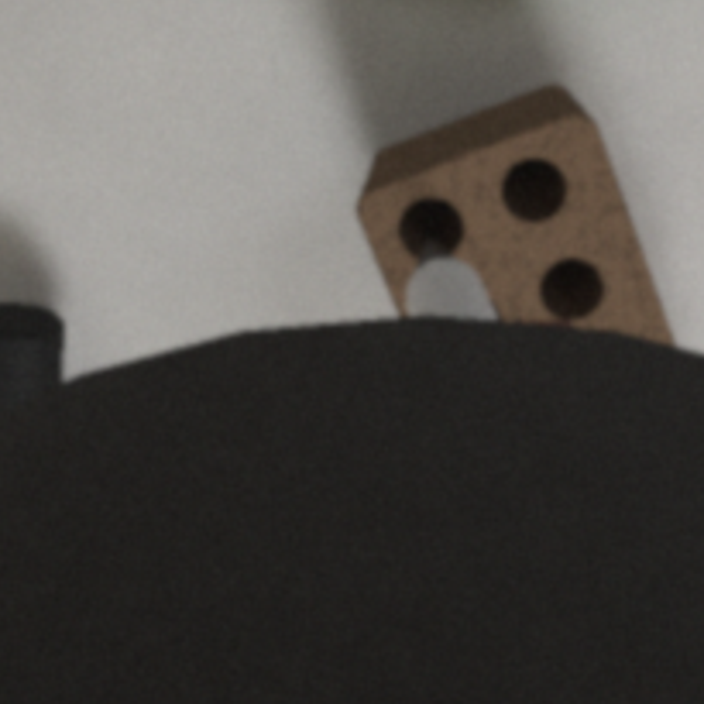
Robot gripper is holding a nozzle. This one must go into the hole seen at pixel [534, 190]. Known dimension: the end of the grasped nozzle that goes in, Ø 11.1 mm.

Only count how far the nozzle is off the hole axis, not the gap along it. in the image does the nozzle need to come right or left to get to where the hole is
right

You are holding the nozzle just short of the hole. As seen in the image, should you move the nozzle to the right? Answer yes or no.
Yes

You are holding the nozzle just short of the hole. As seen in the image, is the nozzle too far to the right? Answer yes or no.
No

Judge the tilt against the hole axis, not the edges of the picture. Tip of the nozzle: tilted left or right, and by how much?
Left by 3.3°

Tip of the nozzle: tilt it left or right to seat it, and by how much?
Right by 3.3°

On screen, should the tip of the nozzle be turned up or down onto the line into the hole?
up

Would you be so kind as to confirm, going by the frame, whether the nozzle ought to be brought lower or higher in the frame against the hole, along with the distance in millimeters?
Higher, 9.6 mm

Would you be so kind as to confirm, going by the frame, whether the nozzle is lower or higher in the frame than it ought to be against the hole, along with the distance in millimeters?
Lower, 9.6 mm
